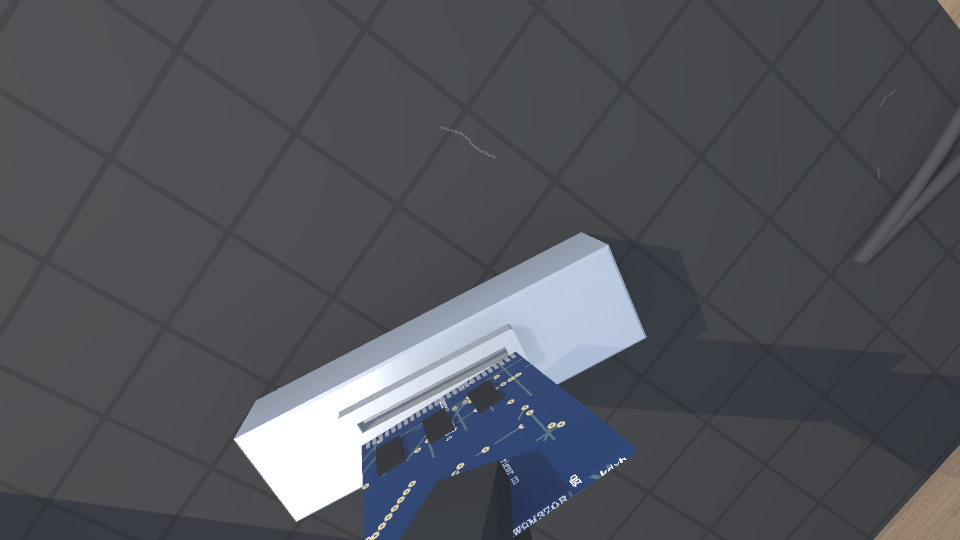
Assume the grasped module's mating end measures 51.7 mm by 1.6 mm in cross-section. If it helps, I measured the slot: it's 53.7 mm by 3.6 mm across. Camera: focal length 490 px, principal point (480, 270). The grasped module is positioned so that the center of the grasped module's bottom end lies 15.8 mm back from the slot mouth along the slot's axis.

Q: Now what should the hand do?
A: Swing the grasped module's rear end 6° to the left and 8° further from the camera, pivoting on its leading end. Move the grasped module 1.9 mm to the left and 5.1 mm further from the camera. Then slide it straight in.

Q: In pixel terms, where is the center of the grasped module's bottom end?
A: (442, 399)

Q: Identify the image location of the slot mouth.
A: (434, 390)

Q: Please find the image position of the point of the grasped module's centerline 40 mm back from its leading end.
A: (474, 463)

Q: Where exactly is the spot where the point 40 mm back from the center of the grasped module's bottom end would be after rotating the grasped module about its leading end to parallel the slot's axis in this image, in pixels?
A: (456, 490)

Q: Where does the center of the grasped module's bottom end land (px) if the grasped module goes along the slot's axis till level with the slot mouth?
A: (438, 375)
